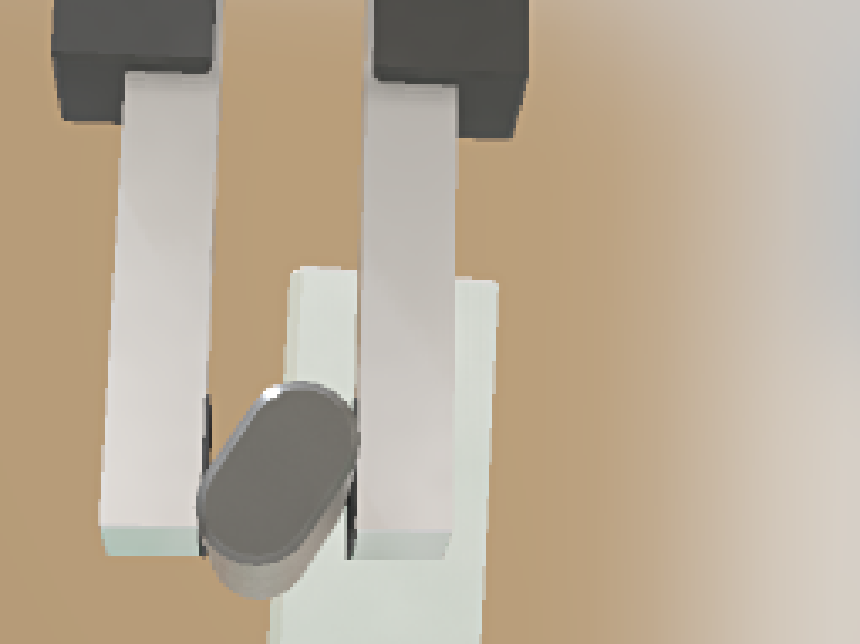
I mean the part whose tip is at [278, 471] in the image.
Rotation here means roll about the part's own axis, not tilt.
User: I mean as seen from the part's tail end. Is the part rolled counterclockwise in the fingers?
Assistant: Yes
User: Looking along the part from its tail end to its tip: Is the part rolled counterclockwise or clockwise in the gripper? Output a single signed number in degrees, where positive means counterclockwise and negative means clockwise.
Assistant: 31.9
